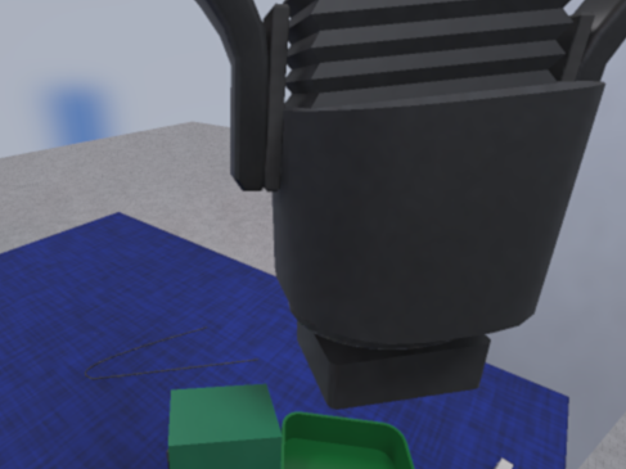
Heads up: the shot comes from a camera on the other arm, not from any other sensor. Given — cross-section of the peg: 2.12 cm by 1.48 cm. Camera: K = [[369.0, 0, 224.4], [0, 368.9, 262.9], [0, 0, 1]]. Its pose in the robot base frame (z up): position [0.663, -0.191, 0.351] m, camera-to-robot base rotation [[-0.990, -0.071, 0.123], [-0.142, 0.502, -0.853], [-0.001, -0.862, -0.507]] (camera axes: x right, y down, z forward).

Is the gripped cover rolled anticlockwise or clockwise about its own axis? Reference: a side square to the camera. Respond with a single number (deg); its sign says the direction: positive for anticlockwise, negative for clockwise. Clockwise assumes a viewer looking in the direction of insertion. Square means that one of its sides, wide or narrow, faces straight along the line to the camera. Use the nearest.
30
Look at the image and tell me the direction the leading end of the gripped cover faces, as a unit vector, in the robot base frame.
[-0.10, 0.08, -0.99]
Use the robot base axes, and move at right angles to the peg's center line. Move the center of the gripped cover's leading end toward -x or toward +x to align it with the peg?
+x
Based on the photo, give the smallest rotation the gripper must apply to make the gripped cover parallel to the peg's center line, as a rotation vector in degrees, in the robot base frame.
[4, -5, -1]
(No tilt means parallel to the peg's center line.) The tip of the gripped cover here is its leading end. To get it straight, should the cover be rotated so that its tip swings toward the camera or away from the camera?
Toward the camera
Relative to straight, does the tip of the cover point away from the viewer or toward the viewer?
away
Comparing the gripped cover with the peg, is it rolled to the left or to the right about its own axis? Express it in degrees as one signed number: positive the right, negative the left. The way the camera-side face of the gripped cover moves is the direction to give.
0
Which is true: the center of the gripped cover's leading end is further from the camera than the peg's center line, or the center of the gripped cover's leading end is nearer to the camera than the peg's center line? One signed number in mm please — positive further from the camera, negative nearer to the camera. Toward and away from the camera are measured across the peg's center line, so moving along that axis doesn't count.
15.5
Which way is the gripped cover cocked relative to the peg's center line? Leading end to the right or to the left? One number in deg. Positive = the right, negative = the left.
4
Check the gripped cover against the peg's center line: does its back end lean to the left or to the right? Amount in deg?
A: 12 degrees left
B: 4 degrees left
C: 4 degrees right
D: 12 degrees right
B
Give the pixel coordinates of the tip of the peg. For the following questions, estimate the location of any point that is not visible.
(222, 411)
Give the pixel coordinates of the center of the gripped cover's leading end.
(377, 360)
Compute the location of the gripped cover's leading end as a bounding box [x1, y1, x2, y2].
[295, 320, 483, 412]
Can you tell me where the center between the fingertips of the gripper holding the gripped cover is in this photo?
(396, 185)
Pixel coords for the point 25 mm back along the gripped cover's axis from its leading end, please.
(389, 253)
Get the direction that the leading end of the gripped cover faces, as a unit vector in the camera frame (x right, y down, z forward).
[0.09, 0.90, 0.42]
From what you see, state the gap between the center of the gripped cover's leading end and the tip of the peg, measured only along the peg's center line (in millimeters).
7.2
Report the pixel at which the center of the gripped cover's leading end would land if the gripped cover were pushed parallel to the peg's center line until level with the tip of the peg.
(372, 386)
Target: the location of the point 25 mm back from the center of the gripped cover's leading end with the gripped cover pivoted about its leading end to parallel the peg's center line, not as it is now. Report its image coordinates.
(398, 250)
